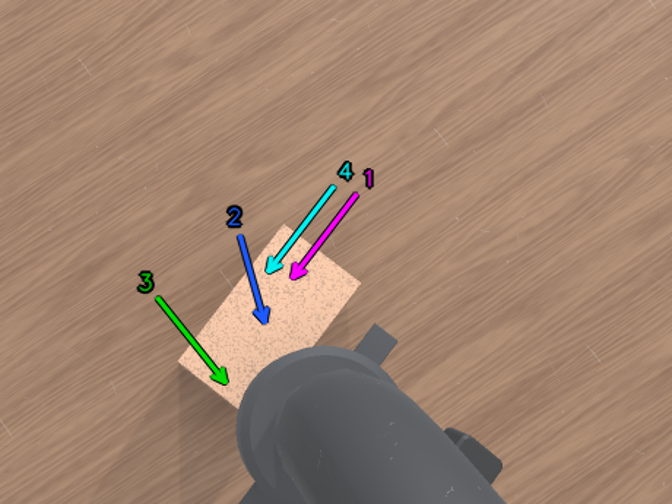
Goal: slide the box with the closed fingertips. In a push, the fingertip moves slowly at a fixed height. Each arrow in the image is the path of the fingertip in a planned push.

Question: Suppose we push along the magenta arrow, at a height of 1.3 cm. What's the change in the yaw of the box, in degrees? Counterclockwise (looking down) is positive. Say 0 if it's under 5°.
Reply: 0
